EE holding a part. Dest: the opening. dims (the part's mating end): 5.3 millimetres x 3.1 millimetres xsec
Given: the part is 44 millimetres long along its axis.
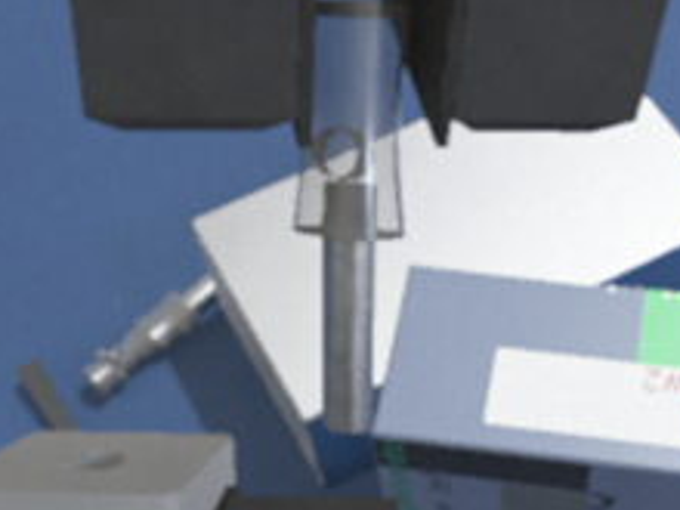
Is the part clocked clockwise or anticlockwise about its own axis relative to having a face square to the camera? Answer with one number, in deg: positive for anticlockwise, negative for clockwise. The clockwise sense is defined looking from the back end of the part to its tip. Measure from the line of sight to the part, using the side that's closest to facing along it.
9
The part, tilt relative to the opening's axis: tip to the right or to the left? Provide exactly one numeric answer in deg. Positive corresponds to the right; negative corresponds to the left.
-2
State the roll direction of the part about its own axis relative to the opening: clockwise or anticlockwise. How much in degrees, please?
anticlockwise, 16 degrees
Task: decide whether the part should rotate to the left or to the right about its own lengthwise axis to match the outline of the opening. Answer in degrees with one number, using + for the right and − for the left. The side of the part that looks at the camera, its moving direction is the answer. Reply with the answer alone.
-16
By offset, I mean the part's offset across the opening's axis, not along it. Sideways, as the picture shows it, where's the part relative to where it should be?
Too far right
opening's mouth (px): (98, 459)
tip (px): (346, 424)
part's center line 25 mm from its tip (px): (351, 22)
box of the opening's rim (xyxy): [66, 450, 129, 469]
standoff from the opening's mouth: 2 mm
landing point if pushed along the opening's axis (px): (347, 452)
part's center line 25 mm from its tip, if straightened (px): (338, 22)
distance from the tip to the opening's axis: 16 mm
